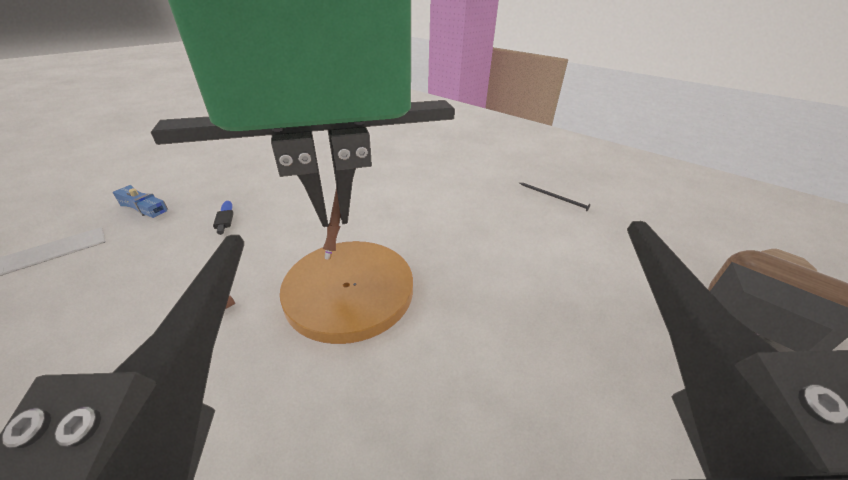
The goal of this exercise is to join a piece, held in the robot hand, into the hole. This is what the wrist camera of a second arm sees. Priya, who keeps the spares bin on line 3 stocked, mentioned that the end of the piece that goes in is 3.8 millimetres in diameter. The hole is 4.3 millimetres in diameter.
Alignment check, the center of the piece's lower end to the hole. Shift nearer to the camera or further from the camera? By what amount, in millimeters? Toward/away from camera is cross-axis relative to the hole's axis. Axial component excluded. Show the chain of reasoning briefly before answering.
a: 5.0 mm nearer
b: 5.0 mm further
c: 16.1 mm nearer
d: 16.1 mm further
Tip at [327, 258], hole at [346, 284]
Gap along the axis ≈ 18.6 mm
Pushed straight in, it lands at [331, 281]
Its miss has a component of 5.7 px further from the camera
Scale that way ≈ 1.13 px/mm
Offset = 5.7 / 1.13 = 5.0 mm
Answer: a

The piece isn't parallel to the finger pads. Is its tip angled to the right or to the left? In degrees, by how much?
Left, 20°

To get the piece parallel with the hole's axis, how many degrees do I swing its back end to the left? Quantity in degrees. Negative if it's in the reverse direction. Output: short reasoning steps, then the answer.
Tip at [327, 258]
30 mm back along its center line: [337, 208]
If it were straight, that would be at [319, 215]
The difference has a component of 19.3 px to the right
At about 1.88 px/mm, that's 19.3 / 1.88 = 10.3 mm
Its back end leans asin(10.3 / 30) = 20° that way, so its tip points to the left
Answer: 20

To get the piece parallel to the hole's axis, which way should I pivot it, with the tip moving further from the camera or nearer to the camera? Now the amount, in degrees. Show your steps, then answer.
If it were straight, the piece would be seen about 51° from end-on
It's seen about 76° from end-on
Its back end leans 76 - 51 = 25° further from the camera, so its tip points nearer to the camera
Answer: Further, 25°
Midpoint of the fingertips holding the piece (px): [335, 223]
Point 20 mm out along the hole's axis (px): [342, 260]
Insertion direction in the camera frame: [-0.02, 0.79, 0.61]
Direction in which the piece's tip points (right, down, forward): [-0.23, 0.96, 0.14]
